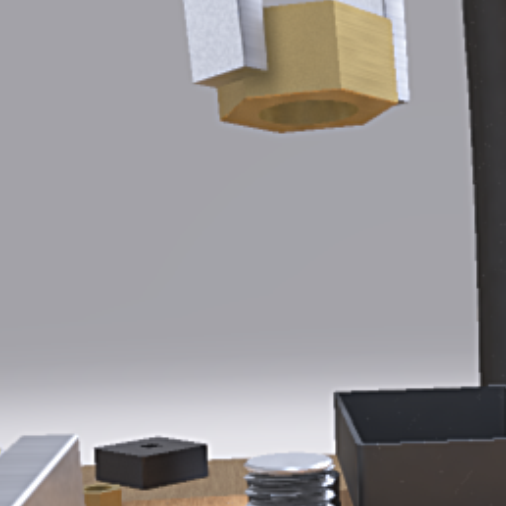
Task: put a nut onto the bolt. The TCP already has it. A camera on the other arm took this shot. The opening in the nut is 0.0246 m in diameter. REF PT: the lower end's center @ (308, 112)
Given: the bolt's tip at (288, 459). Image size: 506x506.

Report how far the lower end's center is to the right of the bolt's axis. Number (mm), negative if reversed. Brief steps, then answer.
Lower end at (308, 112), bolt at (288, 459)
Gap along the axis ≈ 88.1 mm
Pushed straight on, it lands at (320, 465)
Its miss has a component of 31.8 px to the right
Scale that way ≈ 3.87 px/mm
Offset = 31.8 / 3.87 = 8.2 mm
So: 8.2
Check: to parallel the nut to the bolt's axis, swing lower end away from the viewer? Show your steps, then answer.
If it were straight, the nut would be seen about 95° from end-on
It's seen about 103° from end-on
Its top leans 103 - 95 = 8° away from the viewer, so its lower end points toward the viewer
So: yes
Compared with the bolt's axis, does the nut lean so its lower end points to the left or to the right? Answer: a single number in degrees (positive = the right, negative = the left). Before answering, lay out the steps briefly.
Lower end at (308, 112)
20 mm back along its center line: (301, 30)
If it were straight, that would be at (305, 27)
The difference has a component of 4.1 px to the left
At about 4.14 px/mm, that's 4.1 / 4.14 = 1.0 mm
Its top leans asin(1.0 / 20) = 3° that way, so its lower end points to the right
So: 3
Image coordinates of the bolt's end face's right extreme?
(329, 458)
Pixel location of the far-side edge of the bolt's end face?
(288, 452)
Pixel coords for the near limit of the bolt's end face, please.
(288, 467)
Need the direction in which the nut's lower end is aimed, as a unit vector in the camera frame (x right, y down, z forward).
[0.08, 1.00, 0.03]
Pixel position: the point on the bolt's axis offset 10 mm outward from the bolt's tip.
(287, 422)
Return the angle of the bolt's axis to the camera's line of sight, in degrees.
79 degrees
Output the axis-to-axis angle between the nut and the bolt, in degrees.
9 degrees
